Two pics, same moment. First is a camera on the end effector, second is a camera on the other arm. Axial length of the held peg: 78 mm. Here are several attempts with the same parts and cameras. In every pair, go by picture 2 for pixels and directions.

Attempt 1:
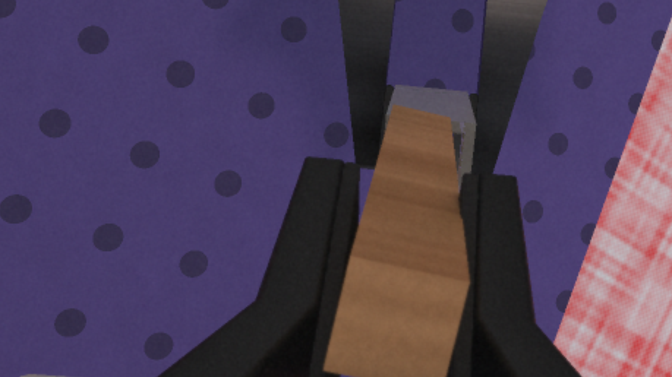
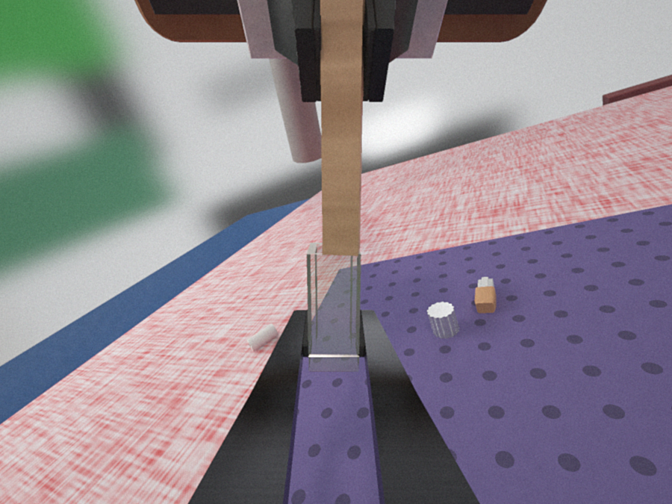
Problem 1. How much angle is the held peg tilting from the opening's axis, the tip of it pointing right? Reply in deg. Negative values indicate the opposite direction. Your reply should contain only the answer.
0.0
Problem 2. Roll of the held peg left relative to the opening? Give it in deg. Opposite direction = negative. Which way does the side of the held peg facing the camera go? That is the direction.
+7.6
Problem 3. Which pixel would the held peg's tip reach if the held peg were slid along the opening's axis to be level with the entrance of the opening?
[342, 251]

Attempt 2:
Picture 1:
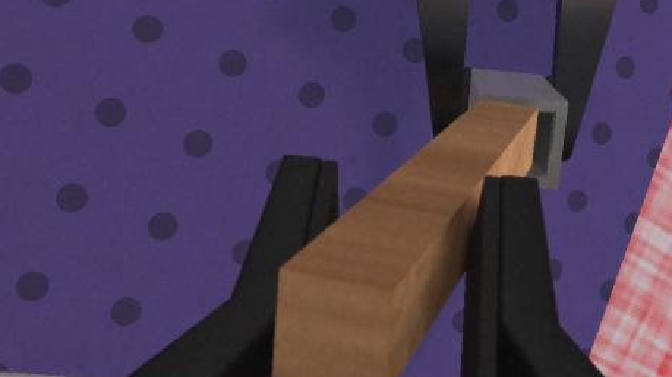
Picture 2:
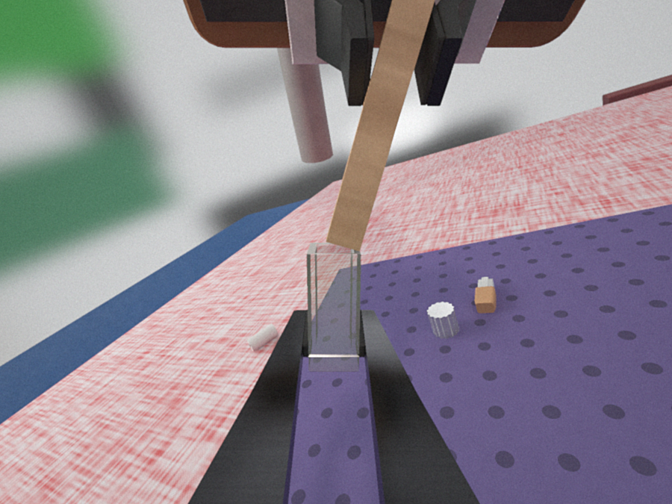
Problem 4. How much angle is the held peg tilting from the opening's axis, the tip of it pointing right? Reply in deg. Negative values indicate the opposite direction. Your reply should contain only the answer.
-15.6
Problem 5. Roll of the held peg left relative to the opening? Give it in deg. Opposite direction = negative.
+0.2
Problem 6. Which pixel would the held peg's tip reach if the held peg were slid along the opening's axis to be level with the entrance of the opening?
[342, 249]
